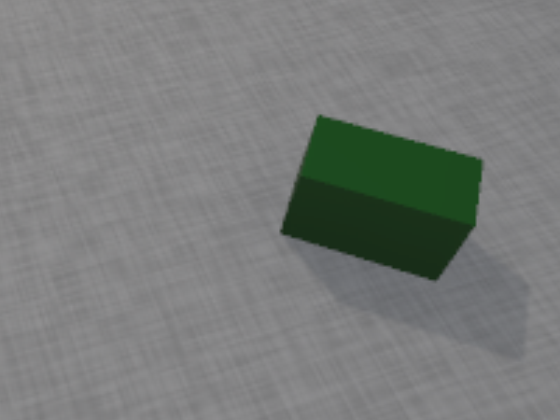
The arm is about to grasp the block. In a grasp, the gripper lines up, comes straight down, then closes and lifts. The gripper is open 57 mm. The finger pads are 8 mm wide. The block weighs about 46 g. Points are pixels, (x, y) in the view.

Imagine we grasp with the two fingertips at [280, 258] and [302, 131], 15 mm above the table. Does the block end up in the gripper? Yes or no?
Yes
